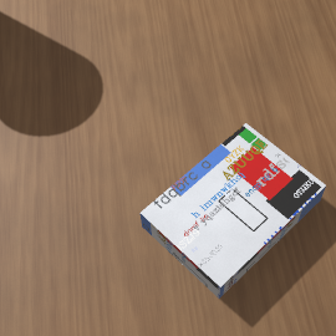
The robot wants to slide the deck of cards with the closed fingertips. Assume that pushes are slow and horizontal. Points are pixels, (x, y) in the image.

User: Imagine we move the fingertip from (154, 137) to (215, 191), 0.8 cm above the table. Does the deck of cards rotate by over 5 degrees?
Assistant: No
